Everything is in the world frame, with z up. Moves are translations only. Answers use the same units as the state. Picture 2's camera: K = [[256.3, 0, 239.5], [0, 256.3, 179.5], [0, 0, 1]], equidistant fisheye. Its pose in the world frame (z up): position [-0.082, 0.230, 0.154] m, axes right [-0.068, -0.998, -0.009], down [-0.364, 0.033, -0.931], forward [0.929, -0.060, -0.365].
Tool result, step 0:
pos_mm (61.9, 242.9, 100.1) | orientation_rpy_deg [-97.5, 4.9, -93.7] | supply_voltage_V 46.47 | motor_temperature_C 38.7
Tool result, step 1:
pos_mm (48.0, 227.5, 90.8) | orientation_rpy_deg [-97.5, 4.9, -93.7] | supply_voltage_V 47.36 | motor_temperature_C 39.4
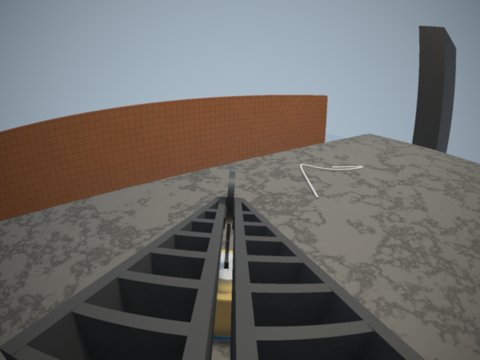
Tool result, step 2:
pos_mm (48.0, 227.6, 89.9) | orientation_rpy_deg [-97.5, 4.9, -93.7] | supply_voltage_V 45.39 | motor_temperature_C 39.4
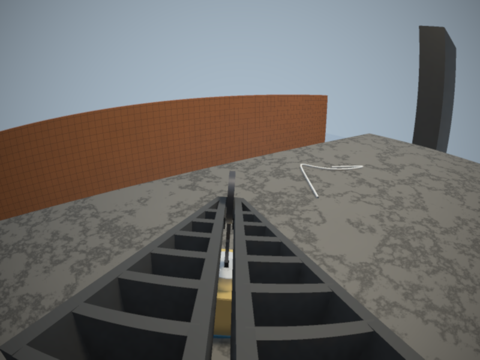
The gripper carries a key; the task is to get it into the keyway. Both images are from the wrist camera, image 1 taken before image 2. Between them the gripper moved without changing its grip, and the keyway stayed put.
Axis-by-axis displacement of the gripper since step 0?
(-13.9, -15.3, -10.2)
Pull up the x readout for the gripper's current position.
48.0
